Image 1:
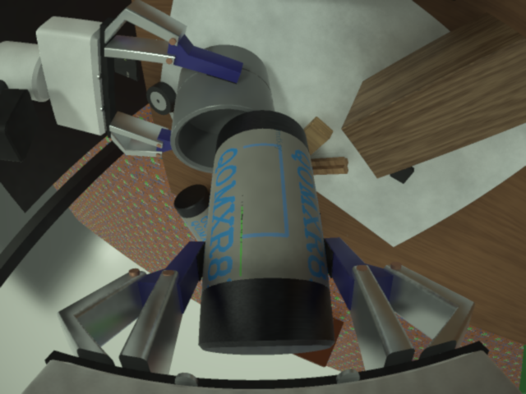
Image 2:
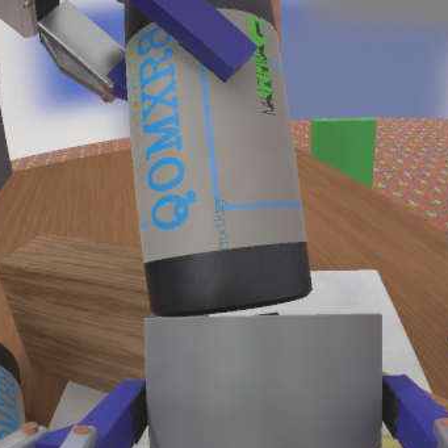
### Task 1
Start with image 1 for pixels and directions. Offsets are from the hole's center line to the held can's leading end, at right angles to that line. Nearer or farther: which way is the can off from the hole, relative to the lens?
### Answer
Nearer
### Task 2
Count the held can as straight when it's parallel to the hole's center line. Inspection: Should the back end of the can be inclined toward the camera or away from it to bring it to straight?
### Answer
The back end should be inclined 8.1° away from the camera.
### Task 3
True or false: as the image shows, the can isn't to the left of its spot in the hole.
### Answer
True
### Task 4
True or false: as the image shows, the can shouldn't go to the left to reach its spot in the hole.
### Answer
False
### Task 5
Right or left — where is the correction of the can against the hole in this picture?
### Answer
Left
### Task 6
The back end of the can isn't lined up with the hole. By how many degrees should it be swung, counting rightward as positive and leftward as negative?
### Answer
+4.5°
